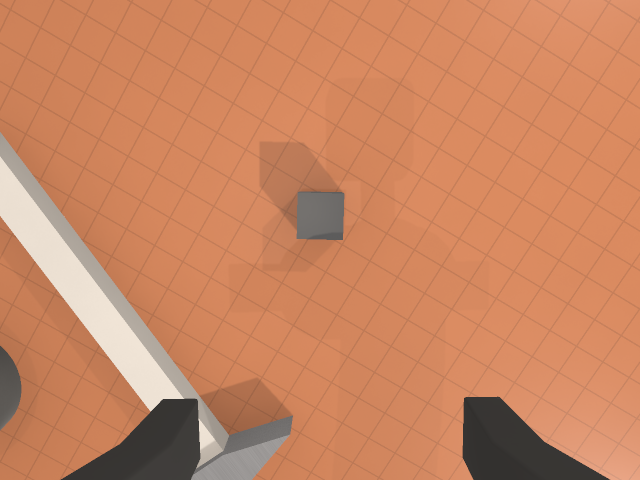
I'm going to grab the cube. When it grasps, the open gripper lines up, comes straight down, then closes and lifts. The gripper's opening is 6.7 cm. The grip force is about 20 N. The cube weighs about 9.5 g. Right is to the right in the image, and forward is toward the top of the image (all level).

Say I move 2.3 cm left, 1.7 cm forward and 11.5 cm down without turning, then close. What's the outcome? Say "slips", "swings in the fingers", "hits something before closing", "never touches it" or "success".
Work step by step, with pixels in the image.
Open fingertips: [212, 276] and [351, 274]
Their height above the table: 2.0 cm
Way in: clear.
Between the pads: nothing. They close 0.9 cm to the side of it.
Answer: never touches it
